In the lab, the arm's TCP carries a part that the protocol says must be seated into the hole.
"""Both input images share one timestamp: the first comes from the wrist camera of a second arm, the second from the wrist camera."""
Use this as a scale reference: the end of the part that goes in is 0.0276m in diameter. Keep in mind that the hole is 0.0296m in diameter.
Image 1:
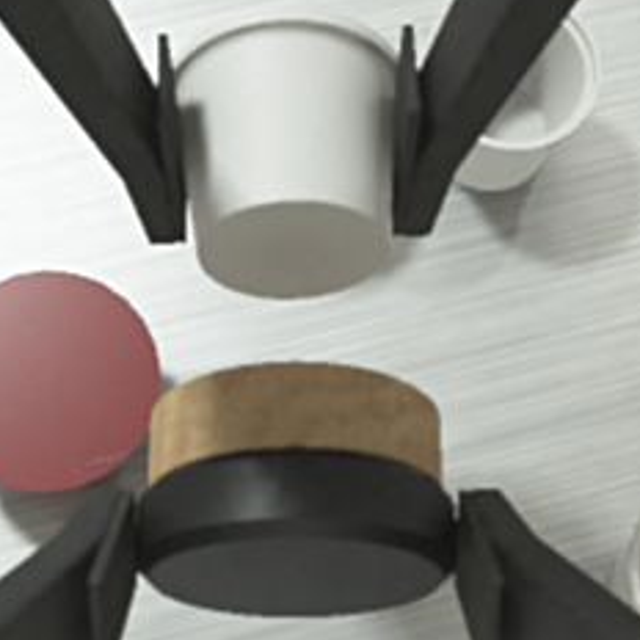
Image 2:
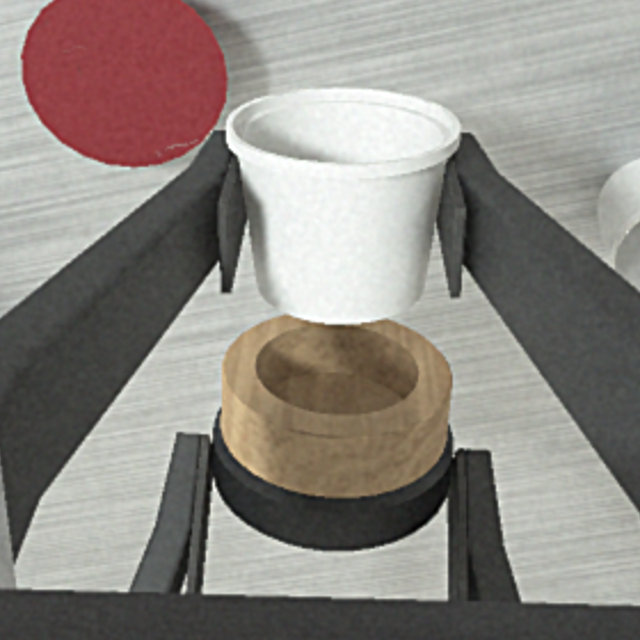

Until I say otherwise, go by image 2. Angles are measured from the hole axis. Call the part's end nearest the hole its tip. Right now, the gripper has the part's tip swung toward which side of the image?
Right
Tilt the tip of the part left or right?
Left
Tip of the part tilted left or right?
Right
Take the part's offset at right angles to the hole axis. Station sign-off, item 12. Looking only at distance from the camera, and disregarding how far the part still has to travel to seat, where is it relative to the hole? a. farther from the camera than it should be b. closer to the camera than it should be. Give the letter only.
b
